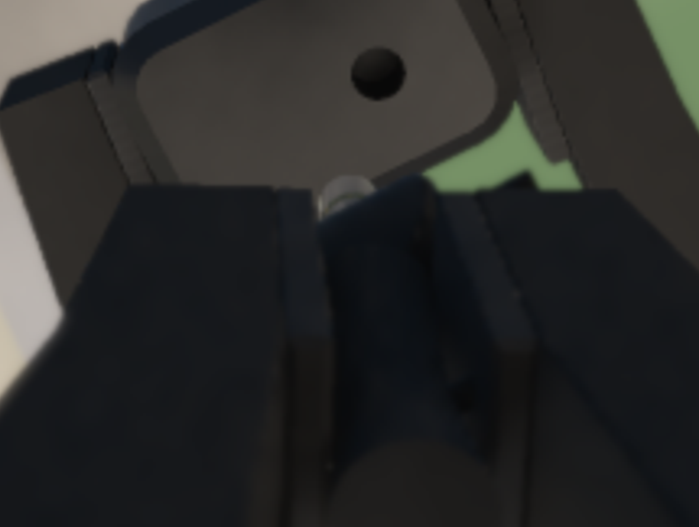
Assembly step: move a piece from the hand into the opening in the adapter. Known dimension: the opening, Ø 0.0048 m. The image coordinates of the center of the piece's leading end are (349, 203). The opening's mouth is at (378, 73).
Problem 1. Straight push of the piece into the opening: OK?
No. Shift the piece 4.2 mm right and 3.1 mm up in the image. Then guide it straight in.
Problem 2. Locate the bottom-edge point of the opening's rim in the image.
(377, 100)
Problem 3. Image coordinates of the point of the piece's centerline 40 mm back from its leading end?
(402, 456)
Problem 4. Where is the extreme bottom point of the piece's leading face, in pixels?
(349, 232)
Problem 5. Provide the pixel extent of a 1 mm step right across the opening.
11.4
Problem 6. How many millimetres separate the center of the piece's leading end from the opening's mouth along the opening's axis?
Can't tell exactly from nearly end-on: roughly 15 to 31 mm. A side view would help.
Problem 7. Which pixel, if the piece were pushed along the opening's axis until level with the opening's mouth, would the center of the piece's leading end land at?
(329, 108)
